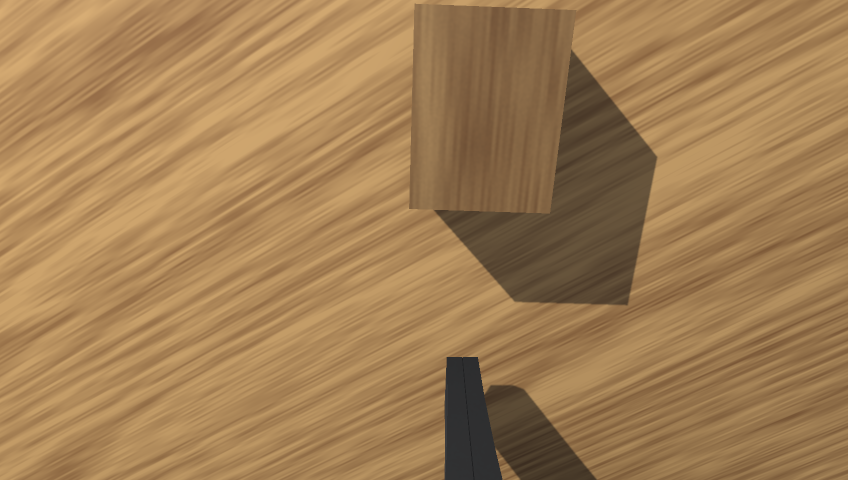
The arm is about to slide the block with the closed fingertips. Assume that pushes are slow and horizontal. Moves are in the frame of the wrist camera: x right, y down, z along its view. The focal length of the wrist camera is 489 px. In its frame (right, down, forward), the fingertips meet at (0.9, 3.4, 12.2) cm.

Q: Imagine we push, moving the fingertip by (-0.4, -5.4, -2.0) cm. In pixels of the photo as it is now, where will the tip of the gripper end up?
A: (448, 146)

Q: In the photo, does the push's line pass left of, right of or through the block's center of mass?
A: Left of it

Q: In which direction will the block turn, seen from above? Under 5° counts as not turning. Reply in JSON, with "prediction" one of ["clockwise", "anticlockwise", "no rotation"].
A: {"prediction": "clockwise"}
